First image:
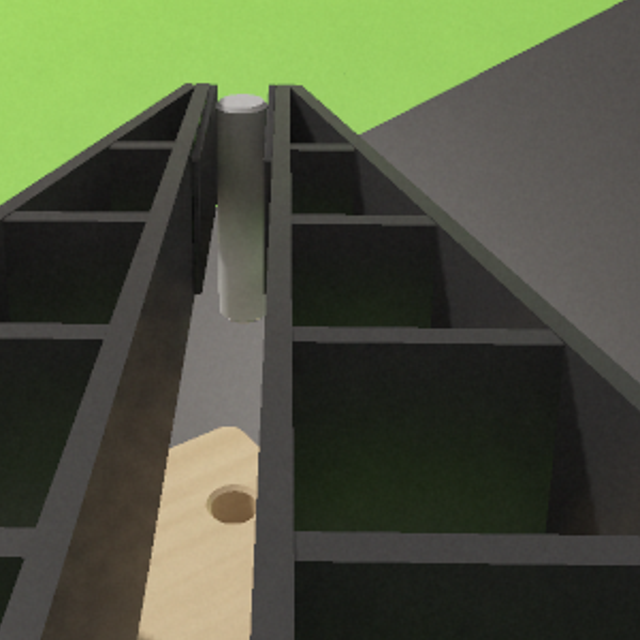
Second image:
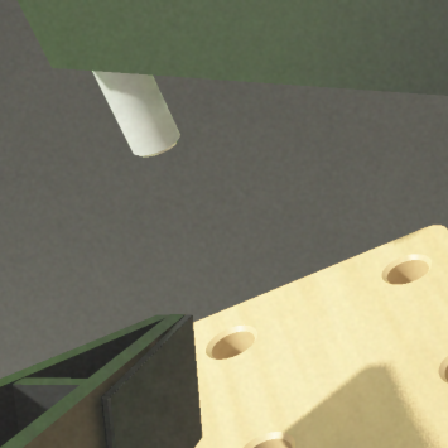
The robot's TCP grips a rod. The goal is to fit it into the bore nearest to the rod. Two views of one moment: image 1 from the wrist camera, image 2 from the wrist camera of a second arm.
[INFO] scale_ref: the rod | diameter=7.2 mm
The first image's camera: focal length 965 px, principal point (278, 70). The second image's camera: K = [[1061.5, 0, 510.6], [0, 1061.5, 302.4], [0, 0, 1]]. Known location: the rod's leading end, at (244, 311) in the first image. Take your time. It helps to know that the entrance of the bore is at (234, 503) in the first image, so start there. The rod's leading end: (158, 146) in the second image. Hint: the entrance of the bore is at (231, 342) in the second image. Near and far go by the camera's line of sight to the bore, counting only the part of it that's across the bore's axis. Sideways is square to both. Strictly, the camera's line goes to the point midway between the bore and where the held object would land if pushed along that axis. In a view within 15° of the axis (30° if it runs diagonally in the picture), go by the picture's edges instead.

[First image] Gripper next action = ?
Move the rod 1.7 mm to the left and 2.3 mm further from the camera. Then push it straight in.
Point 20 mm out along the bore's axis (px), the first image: (233, 394)
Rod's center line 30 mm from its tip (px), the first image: (241, 117)
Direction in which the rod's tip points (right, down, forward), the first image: [0.00, 0.96, 0.28]
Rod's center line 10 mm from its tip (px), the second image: (128, 84)
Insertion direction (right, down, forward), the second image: [0.23, 0.79, 0.57]
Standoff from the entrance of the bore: 35.6 mm
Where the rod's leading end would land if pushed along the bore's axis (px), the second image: (247, 334)
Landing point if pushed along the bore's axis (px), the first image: (244, 514)
